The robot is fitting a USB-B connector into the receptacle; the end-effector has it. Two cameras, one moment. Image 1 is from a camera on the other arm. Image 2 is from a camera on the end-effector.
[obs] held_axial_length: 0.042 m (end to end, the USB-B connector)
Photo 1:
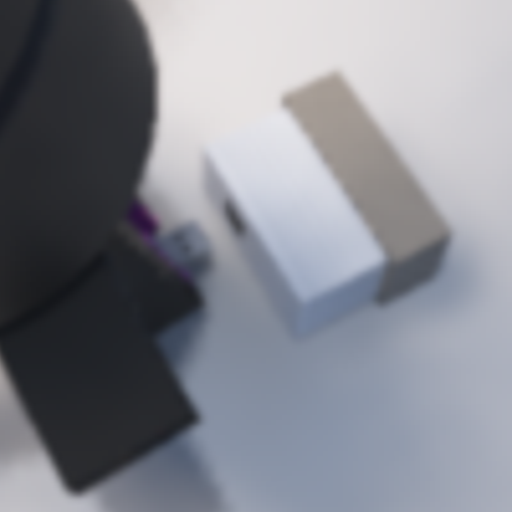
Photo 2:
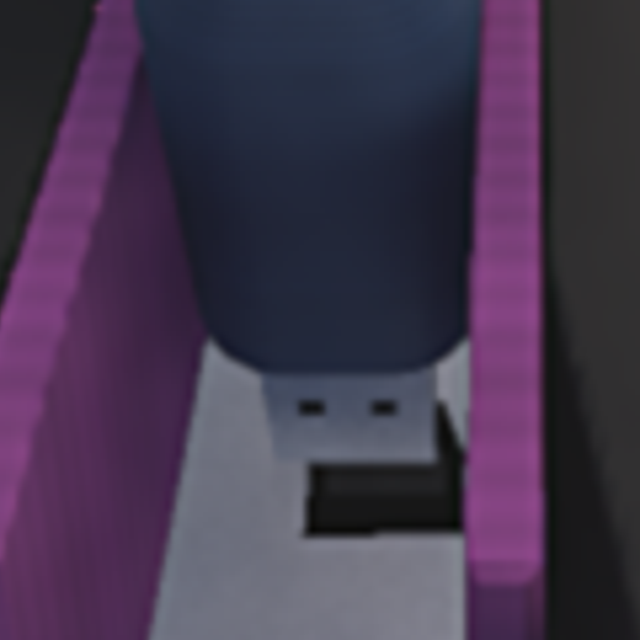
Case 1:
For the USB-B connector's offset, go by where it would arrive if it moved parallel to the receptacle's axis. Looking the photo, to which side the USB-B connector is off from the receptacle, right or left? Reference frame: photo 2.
Left
